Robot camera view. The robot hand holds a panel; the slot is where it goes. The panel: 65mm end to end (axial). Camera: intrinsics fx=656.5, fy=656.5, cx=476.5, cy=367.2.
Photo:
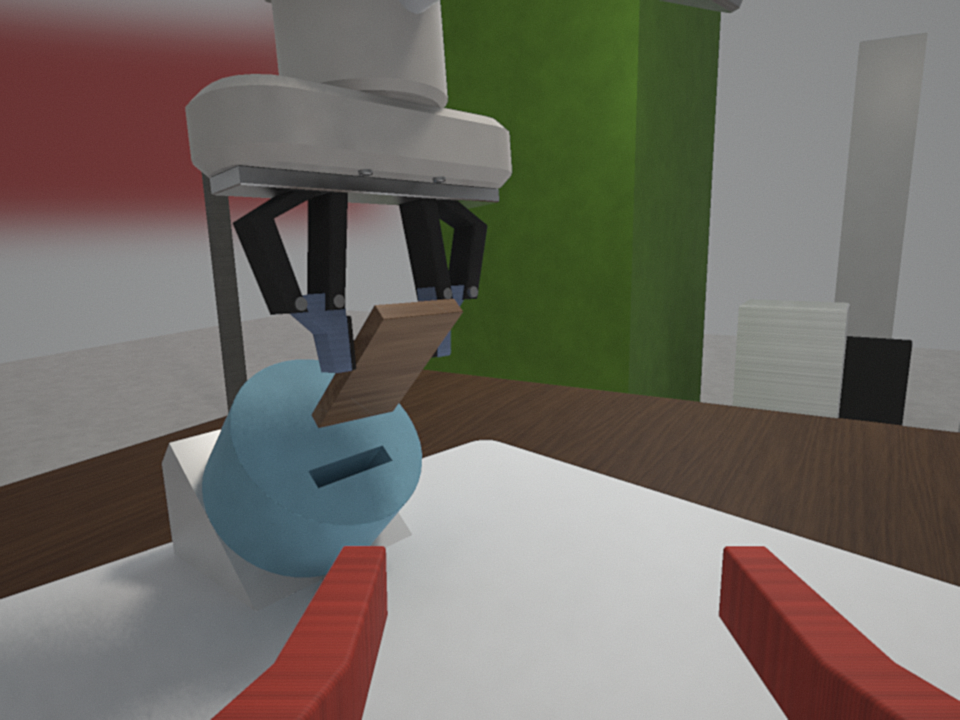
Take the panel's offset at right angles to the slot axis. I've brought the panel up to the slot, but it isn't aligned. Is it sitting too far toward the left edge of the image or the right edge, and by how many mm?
The left edge, 11.8 mm

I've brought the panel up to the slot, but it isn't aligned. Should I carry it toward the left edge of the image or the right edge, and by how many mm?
The right edge, 11.8 mm

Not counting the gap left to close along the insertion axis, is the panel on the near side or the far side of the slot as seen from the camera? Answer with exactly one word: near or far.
far

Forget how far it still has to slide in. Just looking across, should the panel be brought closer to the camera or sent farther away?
closer

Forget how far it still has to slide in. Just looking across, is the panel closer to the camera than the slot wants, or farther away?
farther away

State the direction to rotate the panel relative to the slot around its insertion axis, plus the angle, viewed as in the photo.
counterclockwise, 4°

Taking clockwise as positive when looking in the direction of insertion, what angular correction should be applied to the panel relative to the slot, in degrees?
-4°

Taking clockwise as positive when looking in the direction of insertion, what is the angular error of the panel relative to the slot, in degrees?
4°
